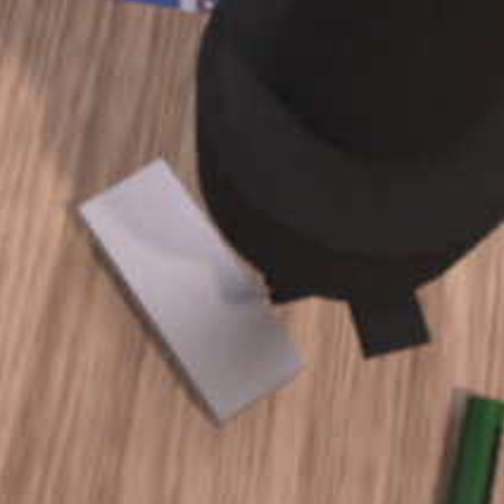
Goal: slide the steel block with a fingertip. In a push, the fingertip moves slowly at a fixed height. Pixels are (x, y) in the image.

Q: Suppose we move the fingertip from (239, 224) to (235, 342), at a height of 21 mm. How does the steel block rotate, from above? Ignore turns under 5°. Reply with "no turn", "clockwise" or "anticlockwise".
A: clockwise
